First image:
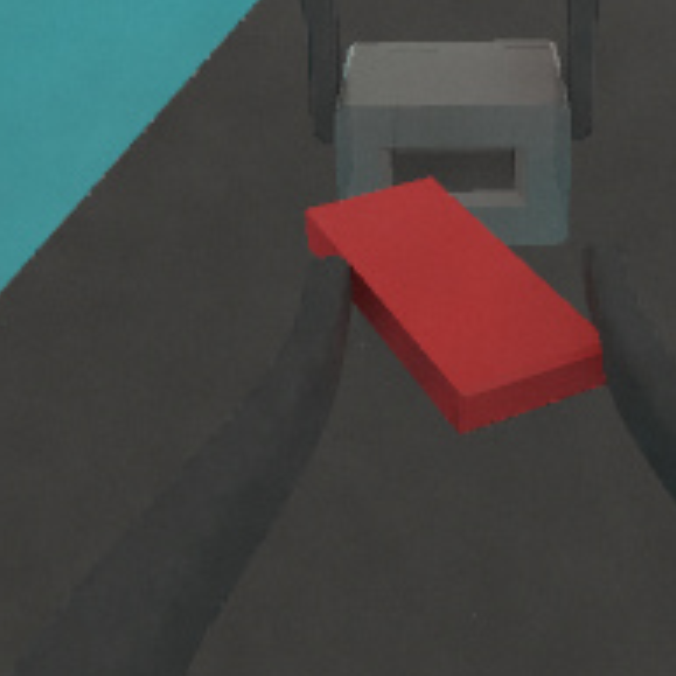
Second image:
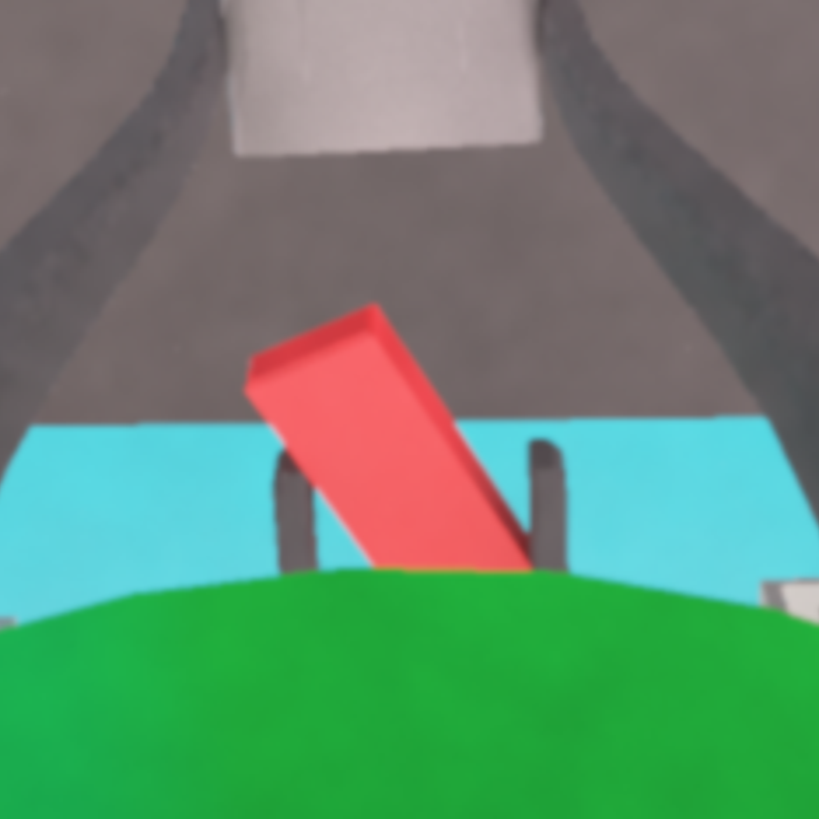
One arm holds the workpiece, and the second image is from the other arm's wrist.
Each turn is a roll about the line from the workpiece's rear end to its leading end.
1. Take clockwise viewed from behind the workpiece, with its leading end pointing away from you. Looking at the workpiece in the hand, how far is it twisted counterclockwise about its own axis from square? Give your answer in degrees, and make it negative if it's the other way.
-1
